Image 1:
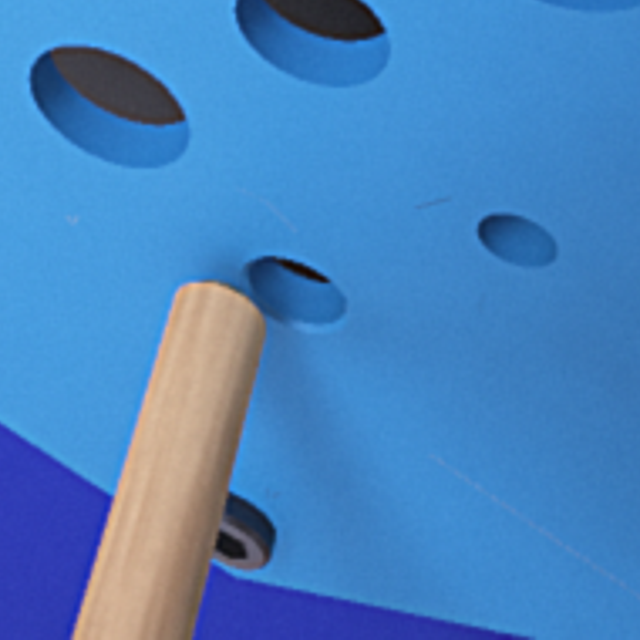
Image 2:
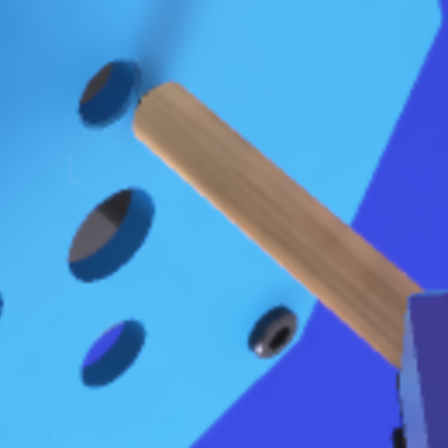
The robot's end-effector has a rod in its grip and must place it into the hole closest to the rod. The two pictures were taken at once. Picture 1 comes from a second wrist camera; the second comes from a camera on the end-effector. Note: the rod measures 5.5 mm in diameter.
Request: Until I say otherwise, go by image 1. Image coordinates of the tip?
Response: (223, 302)

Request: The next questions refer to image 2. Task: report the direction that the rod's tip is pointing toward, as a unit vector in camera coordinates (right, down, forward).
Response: [-0.59, -0.63, 0.50]

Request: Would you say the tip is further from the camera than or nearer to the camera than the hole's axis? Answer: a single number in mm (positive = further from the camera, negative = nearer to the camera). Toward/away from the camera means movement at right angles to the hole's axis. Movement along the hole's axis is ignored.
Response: 3.7

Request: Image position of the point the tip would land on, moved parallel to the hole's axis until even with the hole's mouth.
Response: (141, 96)

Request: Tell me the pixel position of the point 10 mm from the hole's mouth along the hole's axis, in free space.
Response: (192, 161)

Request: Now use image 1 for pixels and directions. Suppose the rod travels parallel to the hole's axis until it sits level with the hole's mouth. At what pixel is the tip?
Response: (230, 281)

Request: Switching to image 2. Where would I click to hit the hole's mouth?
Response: (109, 94)

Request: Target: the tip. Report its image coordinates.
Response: (153, 105)

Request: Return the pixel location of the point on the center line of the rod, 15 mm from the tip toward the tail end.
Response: (272, 209)

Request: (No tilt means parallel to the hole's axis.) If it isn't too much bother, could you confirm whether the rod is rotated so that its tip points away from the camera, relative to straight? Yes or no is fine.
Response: Yes

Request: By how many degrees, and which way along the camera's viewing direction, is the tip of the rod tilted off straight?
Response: 2° away from the camera

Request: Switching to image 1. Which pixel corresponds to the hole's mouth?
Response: (294, 295)

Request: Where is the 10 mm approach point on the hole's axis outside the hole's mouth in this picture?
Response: (250, 461)

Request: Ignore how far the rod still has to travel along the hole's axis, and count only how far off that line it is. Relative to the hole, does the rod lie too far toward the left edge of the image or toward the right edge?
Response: It lies too far toward the left edge.

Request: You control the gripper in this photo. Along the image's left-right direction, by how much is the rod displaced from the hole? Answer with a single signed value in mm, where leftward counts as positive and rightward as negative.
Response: +3.7 mm
